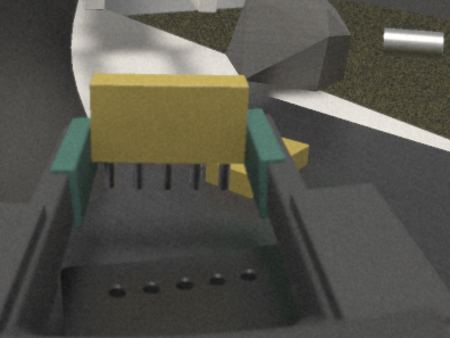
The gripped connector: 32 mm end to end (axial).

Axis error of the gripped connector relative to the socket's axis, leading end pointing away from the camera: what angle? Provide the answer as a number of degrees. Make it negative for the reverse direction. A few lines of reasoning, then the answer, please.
Leading end at [167, 187]
30 mm back along its center line: [169, 87]
If it were straight, that would be at [167, 85]
The difference has a component of 1.9 px towards the camera
At about 1.05 px/mm, that's 1.9 / 1.05 = 1.8 mm
Its rear end leans asin(1.8 / 30) = 3° that way, so its leading end points away from the camera
Final answer: 3
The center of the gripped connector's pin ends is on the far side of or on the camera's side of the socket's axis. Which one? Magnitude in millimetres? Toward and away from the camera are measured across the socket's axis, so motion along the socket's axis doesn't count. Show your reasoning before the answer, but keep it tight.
Leading end at [167, 187], socket at [184, 284]
Gap along the axis ≈ 9.5 mm
Pushed straight in, it lands at [166, 216]
Its miss has a component of 67.0 px away from the camera
Scale that way ≈ 1.99 px/mm
Offset = 67.0 / 1.99 = 33.7 mm
Final answer: Far side, 33.7 mm
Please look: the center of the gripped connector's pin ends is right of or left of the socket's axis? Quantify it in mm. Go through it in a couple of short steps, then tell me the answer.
Leading end at [167, 187], socket at [184, 284]
Gap along the axis ≈ 9.5 mm
Pushed straight in, it lands at [166, 216]
Its miss has a component of 18.9 px left
Scale that way ≈ 3.82 px/mm
Offset = 18.9 / 3.82 = 4.9 mm
Final answer: Left, 4.9 mm
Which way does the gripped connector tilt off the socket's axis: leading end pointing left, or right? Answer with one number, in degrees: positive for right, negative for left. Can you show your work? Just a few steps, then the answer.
Leading end at [167, 187]
30 mm back along its center line: [169, 87]
If it were straight, that would be at [167, 85]
The difference has a component of 1.4 px right
At about 3.77 px/mm, that's 1.4 / 3.77 = 0.4 mm
Its rear end leans asin(0.4 / 30) = 1° that way, so its leading end points left
Final answer: -1
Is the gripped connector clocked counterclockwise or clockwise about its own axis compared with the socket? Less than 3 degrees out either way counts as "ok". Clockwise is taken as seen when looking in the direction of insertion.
Clockwise
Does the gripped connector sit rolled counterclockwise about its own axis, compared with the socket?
No
